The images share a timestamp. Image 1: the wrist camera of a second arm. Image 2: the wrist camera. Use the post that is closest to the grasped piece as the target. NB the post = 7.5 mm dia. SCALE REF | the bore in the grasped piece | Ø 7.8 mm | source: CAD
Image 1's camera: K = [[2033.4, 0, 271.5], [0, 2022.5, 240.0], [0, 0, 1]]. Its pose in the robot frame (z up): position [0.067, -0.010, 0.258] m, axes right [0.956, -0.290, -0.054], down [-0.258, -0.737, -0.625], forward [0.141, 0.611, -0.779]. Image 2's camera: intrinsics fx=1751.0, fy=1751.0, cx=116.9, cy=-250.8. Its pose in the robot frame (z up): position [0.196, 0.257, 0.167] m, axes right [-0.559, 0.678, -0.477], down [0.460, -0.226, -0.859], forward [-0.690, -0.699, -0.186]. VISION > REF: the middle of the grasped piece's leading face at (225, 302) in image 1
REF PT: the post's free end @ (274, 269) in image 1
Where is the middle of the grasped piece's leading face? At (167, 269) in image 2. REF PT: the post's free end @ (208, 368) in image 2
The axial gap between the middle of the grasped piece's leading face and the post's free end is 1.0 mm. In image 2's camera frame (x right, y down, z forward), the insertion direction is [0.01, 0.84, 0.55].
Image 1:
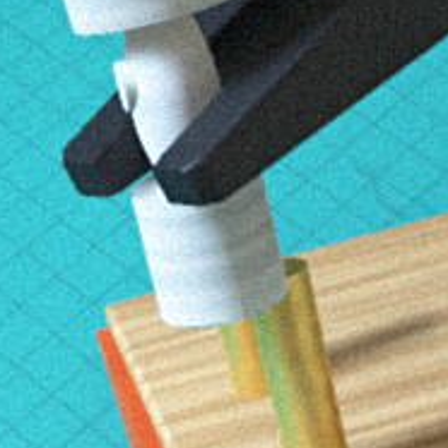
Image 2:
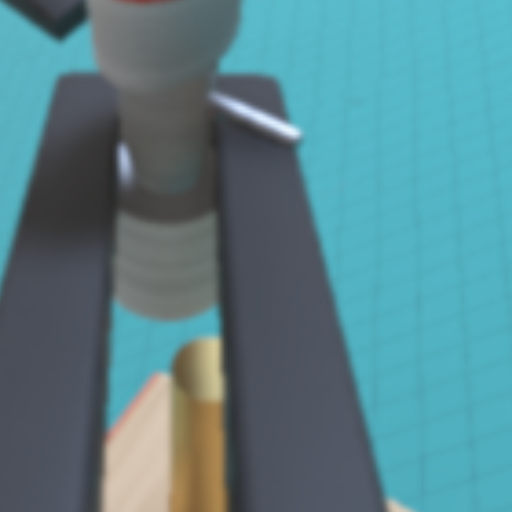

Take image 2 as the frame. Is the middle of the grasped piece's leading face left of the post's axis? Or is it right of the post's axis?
Left

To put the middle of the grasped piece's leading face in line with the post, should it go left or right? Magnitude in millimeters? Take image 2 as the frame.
Right, 4 mm

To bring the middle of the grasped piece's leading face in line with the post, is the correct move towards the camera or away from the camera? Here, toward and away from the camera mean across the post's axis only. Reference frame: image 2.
Towards

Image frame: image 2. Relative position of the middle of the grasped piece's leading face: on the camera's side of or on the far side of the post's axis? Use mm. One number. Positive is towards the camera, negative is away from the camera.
-11

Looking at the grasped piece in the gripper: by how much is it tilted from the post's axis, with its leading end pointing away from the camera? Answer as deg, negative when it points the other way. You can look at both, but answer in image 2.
-1
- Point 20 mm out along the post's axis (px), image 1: (237, 102)
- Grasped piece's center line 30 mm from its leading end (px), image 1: (161, 37)
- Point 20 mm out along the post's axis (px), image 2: (212, 231)
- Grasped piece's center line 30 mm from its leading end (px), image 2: (167, 54)
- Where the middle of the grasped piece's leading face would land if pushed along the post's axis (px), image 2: (167, 275)
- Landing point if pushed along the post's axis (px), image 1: (227, 311)
